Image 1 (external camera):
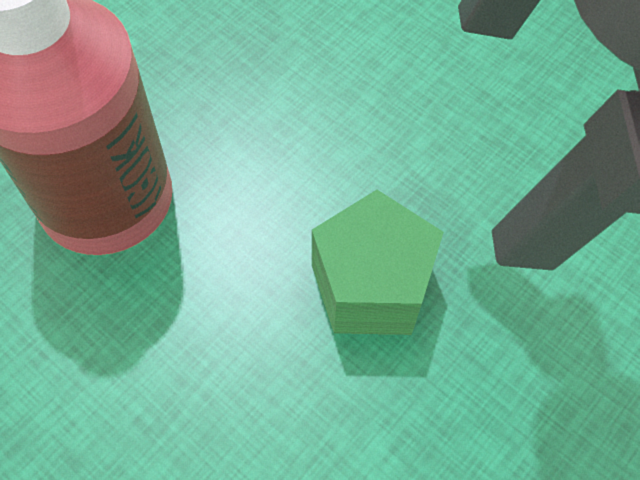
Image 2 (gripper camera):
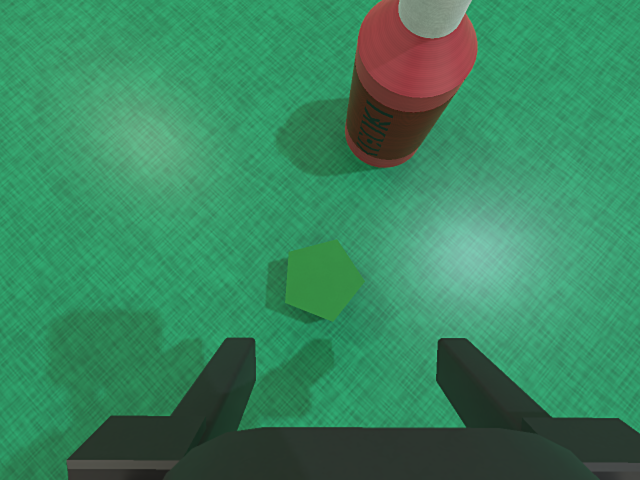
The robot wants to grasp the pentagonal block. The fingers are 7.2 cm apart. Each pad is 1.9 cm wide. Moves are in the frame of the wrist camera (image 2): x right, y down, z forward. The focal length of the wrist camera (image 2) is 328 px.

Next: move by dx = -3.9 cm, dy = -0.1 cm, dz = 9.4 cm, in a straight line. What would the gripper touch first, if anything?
The pentagonal block

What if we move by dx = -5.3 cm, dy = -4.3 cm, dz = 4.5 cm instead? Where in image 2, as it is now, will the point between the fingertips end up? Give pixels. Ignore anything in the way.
(240, 249)

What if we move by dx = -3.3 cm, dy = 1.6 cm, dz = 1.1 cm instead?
(268, 386)

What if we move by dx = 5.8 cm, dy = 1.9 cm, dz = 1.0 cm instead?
(477, 394)

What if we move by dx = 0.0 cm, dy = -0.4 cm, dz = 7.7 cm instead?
(336, 309)

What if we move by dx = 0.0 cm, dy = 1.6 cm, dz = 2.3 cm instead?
(342, 375)

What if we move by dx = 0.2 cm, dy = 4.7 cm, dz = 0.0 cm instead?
(351, 475)

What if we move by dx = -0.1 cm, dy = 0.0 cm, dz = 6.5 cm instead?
(335, 319)

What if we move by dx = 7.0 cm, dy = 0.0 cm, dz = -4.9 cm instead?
(637, 429)
